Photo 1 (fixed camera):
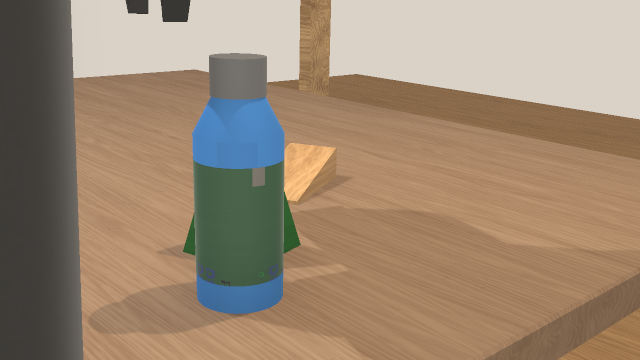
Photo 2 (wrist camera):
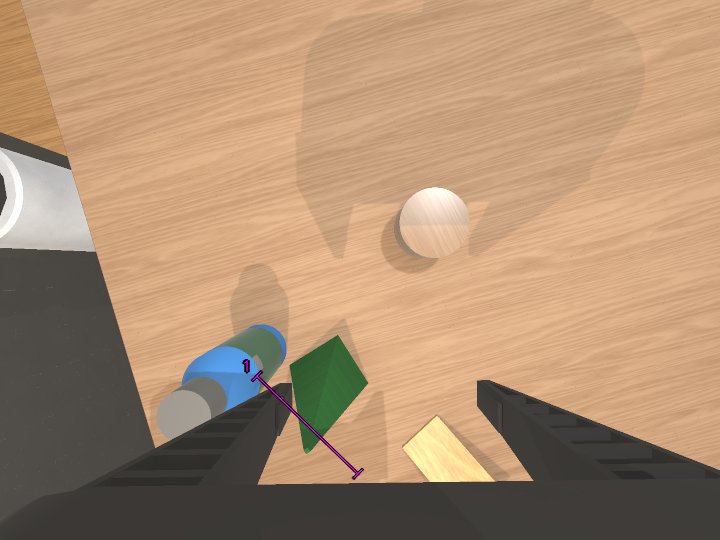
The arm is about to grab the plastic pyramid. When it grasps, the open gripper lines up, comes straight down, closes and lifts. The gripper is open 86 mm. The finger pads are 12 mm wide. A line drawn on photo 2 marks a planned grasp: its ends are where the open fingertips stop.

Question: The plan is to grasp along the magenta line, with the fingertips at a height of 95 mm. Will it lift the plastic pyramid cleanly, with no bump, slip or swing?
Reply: Yes
